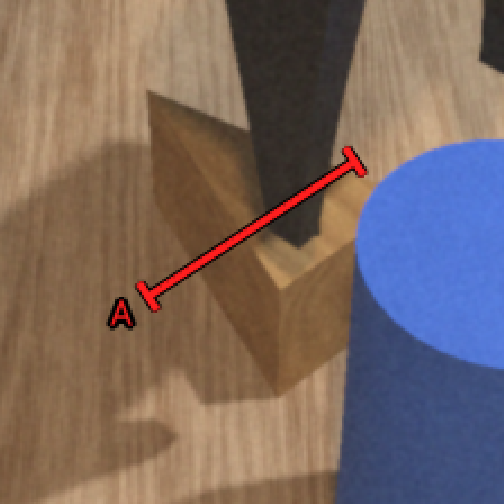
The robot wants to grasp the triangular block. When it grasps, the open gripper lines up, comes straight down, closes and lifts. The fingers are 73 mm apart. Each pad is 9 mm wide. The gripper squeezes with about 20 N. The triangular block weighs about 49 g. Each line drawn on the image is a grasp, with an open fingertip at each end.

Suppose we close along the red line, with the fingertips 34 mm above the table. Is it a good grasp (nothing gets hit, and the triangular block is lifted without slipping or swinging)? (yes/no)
yes
